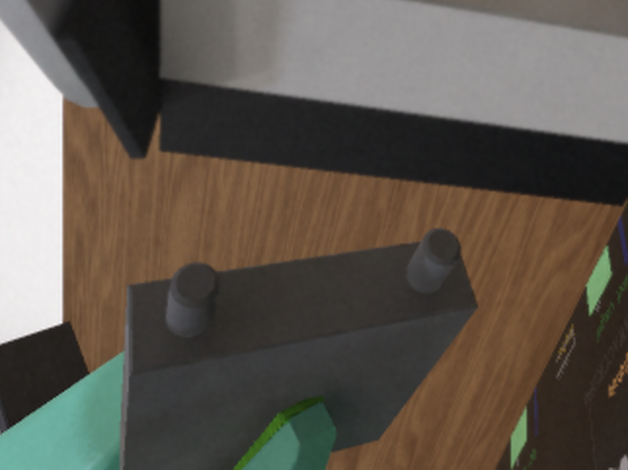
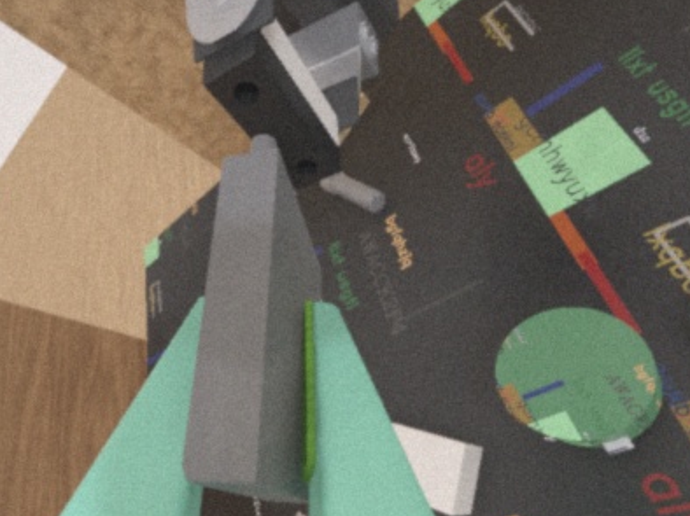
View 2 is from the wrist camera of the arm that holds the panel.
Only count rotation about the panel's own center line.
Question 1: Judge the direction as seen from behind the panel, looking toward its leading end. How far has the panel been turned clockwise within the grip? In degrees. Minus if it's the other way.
-18.2

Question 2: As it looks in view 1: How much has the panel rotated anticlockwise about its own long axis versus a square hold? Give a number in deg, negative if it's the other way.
-18.2
